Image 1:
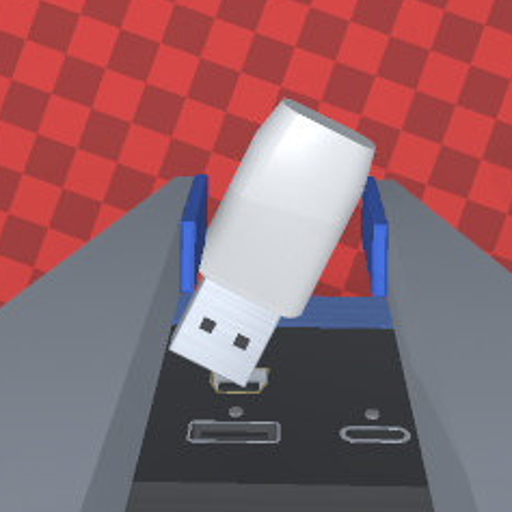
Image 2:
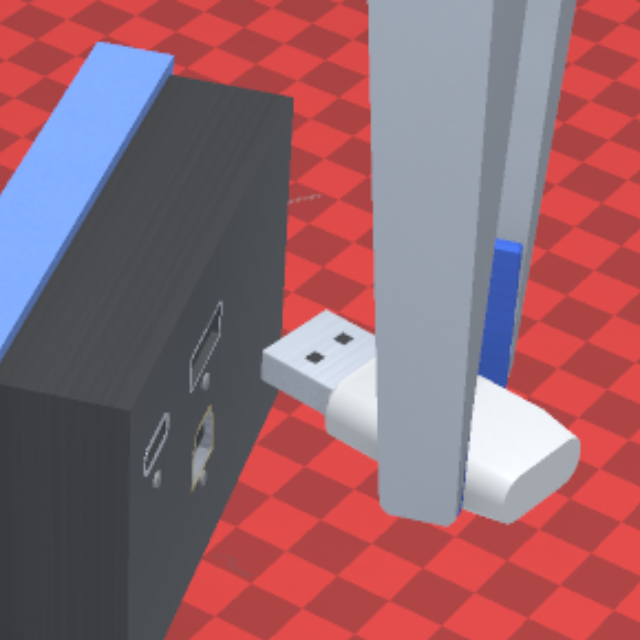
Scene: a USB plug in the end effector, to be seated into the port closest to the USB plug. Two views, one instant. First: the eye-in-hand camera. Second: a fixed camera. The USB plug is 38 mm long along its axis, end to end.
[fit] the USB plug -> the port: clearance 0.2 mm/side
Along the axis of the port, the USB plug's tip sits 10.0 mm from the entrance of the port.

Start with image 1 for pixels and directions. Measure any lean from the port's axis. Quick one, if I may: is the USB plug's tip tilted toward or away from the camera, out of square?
Away
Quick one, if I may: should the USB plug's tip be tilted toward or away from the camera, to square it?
Toward
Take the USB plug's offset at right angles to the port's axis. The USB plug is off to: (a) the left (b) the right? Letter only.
a
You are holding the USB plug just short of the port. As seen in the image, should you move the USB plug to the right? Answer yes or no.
Yes
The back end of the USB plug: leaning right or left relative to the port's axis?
right
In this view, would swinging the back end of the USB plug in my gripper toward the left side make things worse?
No
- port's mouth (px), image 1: (233, 431)
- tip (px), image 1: (207, 362)
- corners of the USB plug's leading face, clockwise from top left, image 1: (171, 335), (246, 373), (244, 388), (168, 350)
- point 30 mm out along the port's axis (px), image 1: (236, 221)
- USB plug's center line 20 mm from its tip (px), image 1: (270, 237)
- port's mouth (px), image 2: (205, 346)
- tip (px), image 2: (293, 343)
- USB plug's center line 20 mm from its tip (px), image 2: (419, 413)
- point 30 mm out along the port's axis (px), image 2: (445, 395)
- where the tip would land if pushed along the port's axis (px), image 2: (214, 328)
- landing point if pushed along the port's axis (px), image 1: (206, 431)
